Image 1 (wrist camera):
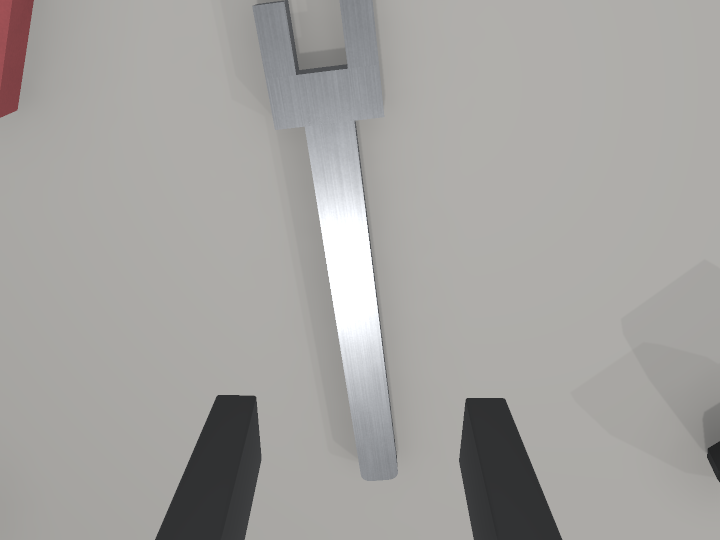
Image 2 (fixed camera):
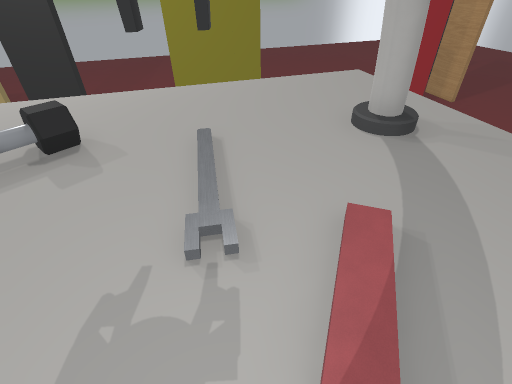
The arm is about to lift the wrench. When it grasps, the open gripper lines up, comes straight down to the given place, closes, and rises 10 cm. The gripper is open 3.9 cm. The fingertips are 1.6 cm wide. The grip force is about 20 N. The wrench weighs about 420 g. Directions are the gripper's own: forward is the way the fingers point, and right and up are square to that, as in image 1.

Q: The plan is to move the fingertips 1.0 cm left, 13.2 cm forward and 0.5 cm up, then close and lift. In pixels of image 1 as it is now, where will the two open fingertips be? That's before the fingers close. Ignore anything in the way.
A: [284, 181] and [386, 182]

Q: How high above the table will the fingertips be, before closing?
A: 1.7 cm

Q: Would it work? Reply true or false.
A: false

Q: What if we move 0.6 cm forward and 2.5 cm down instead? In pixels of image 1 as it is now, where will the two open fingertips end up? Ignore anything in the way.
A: [270, 500] and [448, 502]

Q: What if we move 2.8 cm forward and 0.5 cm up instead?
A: [276, 330] and [446, 331]

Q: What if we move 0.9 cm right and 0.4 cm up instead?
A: [304, 414] and [510, 417]
